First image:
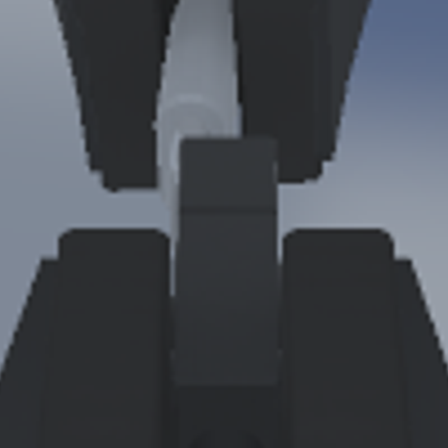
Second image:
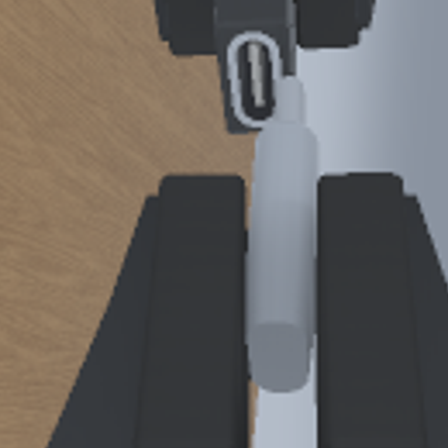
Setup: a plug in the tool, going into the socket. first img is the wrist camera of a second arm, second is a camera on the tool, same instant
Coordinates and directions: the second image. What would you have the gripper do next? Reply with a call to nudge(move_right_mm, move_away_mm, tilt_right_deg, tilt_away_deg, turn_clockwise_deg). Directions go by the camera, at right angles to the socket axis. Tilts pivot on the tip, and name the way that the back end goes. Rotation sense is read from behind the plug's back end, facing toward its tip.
nudge(-3.3, -1.8, 2, -6, -1)
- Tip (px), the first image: [186, 213]
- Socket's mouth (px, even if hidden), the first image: [228, 204]
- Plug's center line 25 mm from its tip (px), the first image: [206, 49]
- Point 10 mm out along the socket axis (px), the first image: [228, 120]
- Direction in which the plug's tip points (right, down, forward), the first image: [-0.04, 0.67, -0.74]
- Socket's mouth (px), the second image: [256, 81]
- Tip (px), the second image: [291, 108]
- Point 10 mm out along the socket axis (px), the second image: [254, 150]
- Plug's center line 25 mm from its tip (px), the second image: [280, 325]
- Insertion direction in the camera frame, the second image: [0.00, -0.74, 0.67]
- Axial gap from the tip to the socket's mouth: 2 mm
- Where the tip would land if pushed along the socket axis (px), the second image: [291, 98]
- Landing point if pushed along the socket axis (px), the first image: [185, 227]
